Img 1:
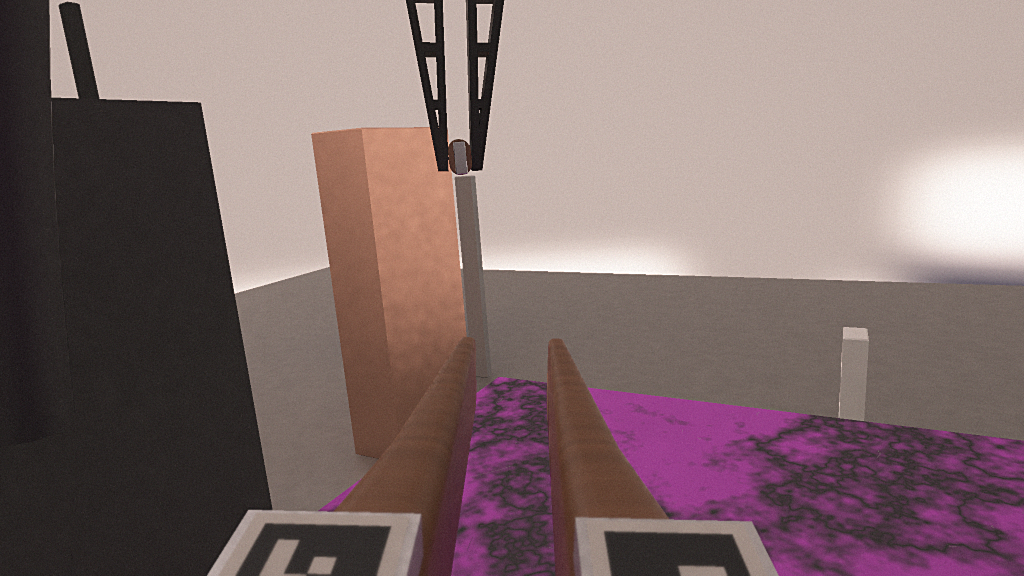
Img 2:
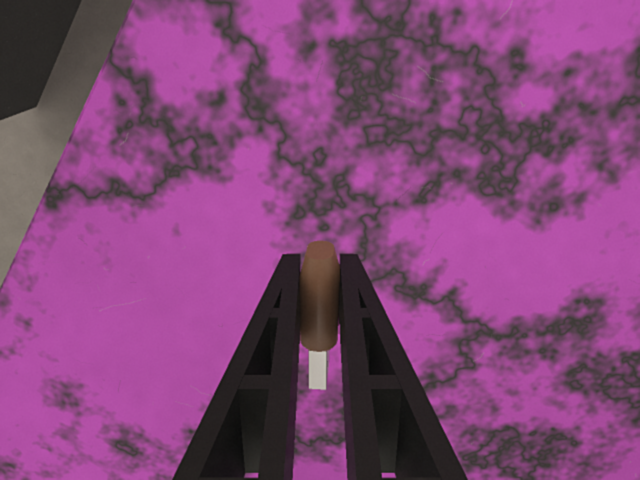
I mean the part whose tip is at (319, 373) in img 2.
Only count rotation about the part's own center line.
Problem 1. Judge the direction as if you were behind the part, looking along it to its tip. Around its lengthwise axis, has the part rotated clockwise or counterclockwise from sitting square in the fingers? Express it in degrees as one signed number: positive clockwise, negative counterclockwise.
4
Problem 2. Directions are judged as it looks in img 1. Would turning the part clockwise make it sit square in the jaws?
Yes
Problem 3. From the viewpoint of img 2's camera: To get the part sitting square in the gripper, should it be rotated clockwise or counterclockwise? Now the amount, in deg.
Counterclockwise, 4 degrees
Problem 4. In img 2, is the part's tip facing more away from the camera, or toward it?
Away
